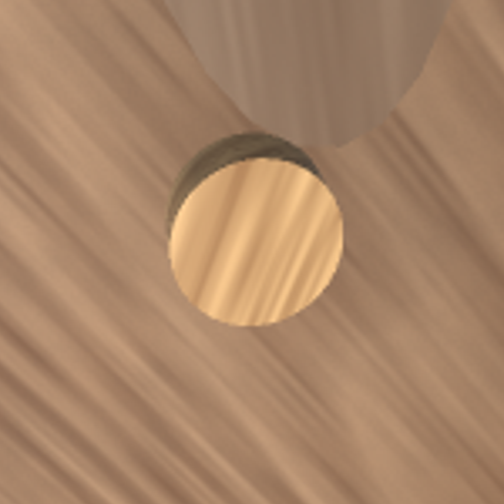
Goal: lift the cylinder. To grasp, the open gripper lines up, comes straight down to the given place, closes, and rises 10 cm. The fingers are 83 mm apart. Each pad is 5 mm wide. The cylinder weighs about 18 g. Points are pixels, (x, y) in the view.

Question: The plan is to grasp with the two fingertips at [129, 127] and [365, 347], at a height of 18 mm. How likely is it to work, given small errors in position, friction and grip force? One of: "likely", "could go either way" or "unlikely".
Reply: likely
